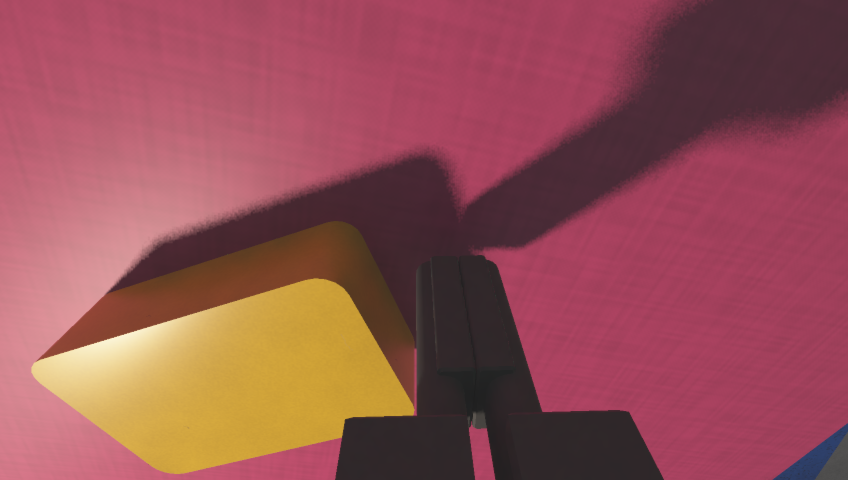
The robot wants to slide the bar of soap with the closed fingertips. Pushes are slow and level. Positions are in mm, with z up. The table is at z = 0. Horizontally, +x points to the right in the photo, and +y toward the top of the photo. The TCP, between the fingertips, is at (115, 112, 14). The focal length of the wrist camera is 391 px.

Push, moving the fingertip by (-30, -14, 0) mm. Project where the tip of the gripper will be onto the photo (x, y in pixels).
(351, 321)

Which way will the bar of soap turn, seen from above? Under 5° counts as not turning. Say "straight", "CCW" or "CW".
straight

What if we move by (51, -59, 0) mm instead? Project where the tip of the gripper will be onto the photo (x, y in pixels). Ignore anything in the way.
(592, 411)

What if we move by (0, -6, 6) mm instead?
(457, 313)

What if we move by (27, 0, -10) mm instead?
(543, 261)
